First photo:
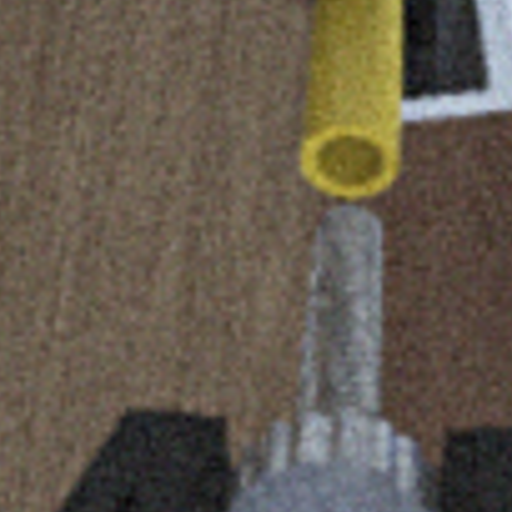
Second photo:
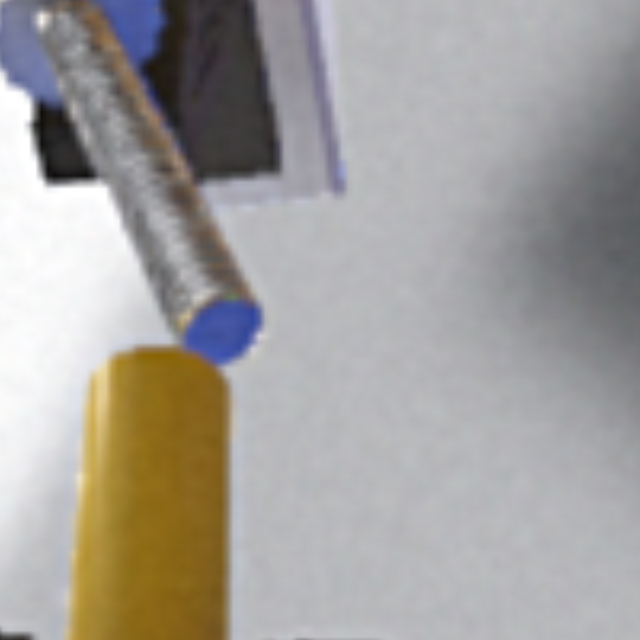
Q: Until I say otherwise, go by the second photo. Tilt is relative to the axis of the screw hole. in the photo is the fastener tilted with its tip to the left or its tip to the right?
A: right
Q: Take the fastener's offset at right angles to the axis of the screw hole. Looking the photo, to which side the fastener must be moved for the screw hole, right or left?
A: Left
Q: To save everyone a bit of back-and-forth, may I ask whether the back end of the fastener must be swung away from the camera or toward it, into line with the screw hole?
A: Toward
